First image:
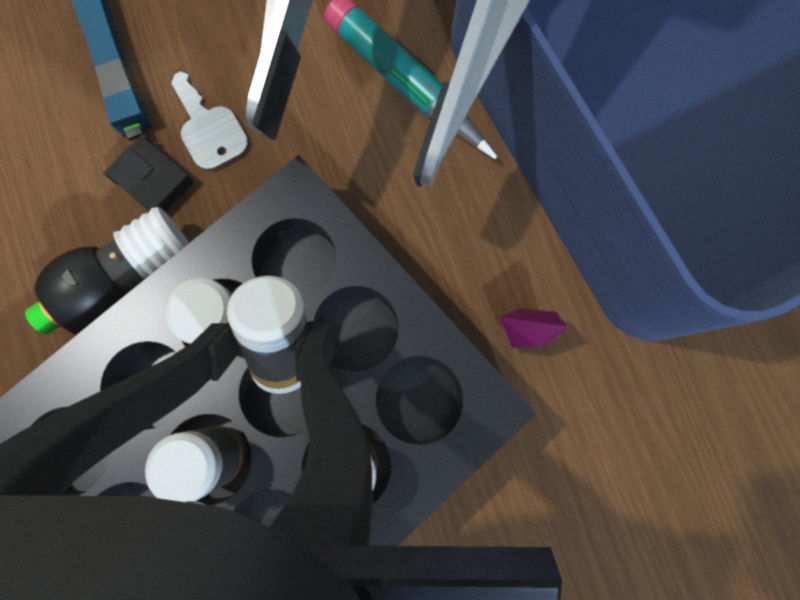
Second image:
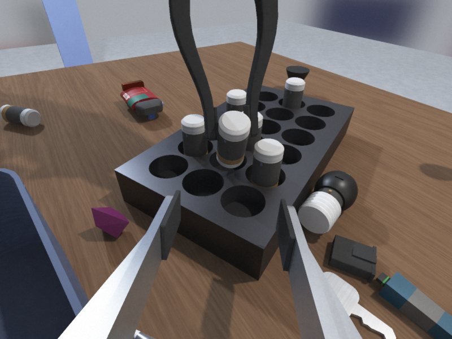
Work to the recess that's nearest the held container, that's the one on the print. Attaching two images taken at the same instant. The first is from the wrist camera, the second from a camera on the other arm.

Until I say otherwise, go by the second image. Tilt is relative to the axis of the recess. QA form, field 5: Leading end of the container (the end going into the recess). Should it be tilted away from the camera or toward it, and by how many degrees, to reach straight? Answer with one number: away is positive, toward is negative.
-20°
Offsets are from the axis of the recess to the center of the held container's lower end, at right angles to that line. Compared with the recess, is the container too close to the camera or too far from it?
Too close
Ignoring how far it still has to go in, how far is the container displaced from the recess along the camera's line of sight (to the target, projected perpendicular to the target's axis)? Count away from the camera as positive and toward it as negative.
-8 mm
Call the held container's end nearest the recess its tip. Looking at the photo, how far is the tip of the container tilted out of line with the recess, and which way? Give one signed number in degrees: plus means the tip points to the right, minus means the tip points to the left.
-3°
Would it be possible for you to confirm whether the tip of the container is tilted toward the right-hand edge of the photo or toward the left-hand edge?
It is tilted toward the left-hand edge.
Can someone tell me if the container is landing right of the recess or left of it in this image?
It's landing right of it.
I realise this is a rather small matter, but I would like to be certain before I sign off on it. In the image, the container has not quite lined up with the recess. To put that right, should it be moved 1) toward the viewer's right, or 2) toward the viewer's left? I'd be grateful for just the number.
2
